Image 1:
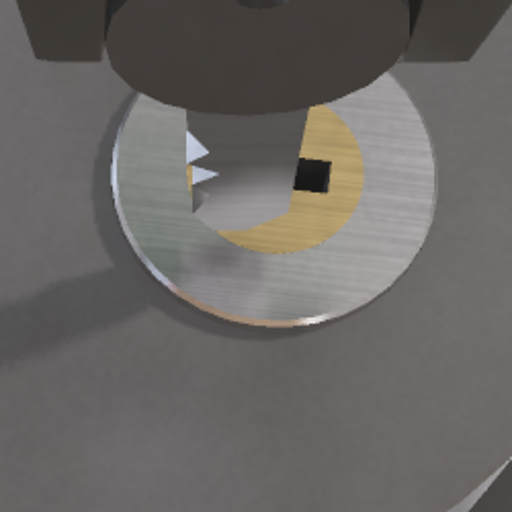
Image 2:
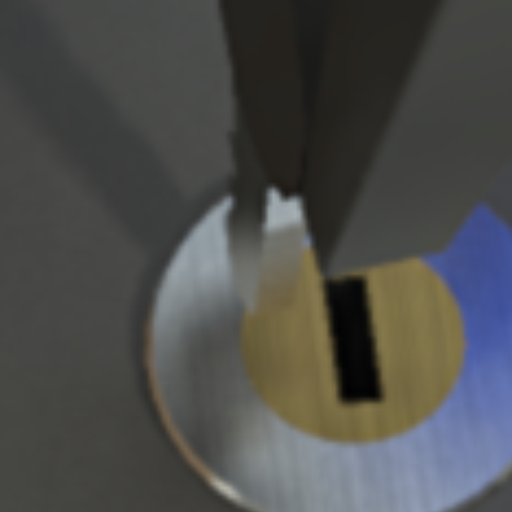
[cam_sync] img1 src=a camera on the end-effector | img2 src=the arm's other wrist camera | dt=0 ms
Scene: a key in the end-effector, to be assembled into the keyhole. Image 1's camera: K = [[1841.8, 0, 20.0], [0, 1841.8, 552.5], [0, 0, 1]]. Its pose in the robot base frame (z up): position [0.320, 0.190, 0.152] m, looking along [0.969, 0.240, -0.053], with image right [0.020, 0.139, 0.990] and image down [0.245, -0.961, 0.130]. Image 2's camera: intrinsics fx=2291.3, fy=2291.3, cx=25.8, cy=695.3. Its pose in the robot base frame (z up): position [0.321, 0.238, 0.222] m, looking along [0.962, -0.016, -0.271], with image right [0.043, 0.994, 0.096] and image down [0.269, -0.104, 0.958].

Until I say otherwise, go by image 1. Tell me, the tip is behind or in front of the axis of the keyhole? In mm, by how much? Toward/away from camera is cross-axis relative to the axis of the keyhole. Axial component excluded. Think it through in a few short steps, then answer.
Image 1: tip at (229, 215), keyhole at (275, 171)
Image 2: tip at (253, 274), keyhole at (352, 339)
Let g be the gap along the axis, d the offset away from image 1's camera, and s the offset to the right in image 1
s ≈ -2.8 mm
In image 1 it looks -4.2 mm out along the axis: 0.44 g + 0.9 d + 0.02 s = -4.2
In image 2 it looks -7.1 mm across the axis (right is positive): 0.98 d + 0.22 s = -7.1
Solving: g = 4.1 mm, d = -6.6 mm
Answer: In front, 6.6 mm
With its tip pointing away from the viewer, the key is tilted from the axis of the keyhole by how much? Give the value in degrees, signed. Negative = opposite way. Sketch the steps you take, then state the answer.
If it were straight, the key would be seen about 25° from end-on
It's seen about 26° from end-on
Its back end leans 26 - 25 = 1° away from the viewer, so its tip points toward the viewer
Answer: -1
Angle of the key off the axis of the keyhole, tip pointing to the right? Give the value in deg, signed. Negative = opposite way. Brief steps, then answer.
Tip at (229, 215)
30 mm back along its center line: (256, 12)
If it were straight, that would be at (271, 21)
The difference has a component of 16.5 px to the left
At about 15.52 px/mm, that's 16.5 / 15.52 = 1.1 mm
Its back end leans asin(1.1 / 30) = 2° that way, so its tip points to the right
Answer: 2
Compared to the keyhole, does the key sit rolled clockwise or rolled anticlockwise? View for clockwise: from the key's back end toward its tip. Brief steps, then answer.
Across its tip, its midline runs from (213, 215) to (246, 215)
Matched to the keyhole, that would run from (213, 213) to (245, 217)
So it's rolled about 7° anticlockwise
Answer: Anticlockwise
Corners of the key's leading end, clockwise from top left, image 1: (213, 200), (245, 200), (246, 229), (213, 230)
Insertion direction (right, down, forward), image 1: [0.02, 0.24, 0.97]
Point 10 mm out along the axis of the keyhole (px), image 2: (366, 272)
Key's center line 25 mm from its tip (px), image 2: (280, 54)
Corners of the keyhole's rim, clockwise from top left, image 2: (321, 279), (365, 274), (384, 401), (339, 406)
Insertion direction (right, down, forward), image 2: [0.05, 0.27, 0.96]
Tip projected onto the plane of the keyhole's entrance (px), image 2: (250, 302)
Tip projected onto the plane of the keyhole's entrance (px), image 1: (225, 236)
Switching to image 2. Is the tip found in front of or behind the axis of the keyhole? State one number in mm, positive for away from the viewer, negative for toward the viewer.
1.7
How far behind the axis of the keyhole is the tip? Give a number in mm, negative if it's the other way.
1.7
